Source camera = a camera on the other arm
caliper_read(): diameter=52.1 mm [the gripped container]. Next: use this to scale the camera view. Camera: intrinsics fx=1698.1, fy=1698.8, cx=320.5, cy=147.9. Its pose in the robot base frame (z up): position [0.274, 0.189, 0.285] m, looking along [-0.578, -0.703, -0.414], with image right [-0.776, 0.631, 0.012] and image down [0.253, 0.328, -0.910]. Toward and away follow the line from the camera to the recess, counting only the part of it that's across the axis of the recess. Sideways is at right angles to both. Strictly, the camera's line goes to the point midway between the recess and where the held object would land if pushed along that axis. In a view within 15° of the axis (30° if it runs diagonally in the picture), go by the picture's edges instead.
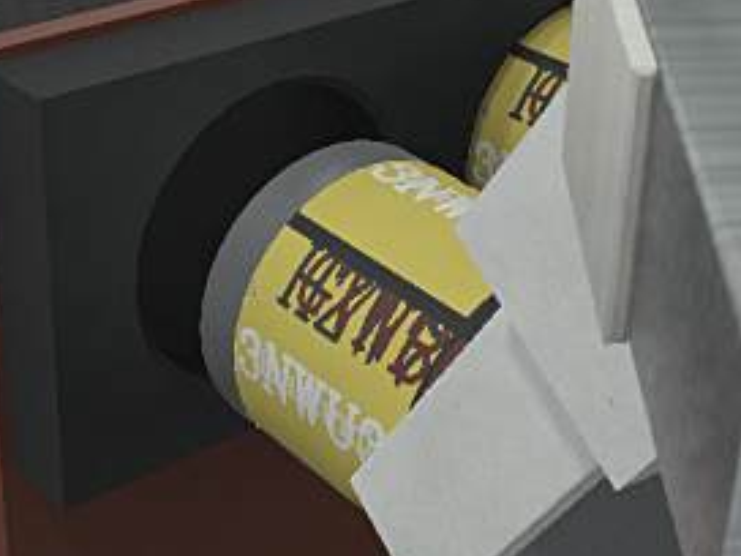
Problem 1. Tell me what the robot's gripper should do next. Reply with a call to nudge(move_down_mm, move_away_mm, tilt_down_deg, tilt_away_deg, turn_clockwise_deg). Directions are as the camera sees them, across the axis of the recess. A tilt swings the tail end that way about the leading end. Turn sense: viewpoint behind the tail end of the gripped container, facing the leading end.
nudge(-2.1, -6.5, -2, 2, 0)

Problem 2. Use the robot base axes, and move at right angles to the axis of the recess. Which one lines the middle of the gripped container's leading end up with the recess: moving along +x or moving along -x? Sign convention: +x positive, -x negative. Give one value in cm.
0.36

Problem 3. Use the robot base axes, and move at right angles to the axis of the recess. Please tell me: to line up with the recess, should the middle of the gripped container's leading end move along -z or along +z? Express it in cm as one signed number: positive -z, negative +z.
-0.58

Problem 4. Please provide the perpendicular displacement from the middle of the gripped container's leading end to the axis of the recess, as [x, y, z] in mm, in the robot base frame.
[3.6, 0.0, 5.8]

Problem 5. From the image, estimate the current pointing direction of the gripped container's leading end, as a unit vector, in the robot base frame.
[-0.05, -1.00, 0.00]

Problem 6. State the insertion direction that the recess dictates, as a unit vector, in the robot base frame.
[0.00, -1.00, 0.00]

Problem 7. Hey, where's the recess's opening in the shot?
(280,240)

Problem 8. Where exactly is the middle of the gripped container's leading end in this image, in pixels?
(323,280)

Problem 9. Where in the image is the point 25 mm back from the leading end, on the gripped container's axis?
(416,342)

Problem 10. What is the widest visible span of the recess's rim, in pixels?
322

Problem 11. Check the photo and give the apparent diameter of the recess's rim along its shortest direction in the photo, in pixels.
225

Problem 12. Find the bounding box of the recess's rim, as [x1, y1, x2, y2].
[146, 88, 400, 387]

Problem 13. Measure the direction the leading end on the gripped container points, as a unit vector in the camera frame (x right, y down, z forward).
[-0.59, -0.34, 0.73]

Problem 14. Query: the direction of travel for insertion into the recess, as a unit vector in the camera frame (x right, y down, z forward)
[-0.63, -0.33, 0.70]

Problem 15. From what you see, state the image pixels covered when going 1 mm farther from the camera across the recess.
4.1

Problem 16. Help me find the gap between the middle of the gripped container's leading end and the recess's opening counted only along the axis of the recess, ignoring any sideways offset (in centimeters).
0.72

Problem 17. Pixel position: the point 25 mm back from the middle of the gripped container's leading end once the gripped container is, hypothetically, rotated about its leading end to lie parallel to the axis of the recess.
(421,340)

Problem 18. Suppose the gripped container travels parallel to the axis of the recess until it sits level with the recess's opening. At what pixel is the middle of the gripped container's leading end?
(296,264)

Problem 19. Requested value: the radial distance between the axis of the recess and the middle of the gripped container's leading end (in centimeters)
0.69
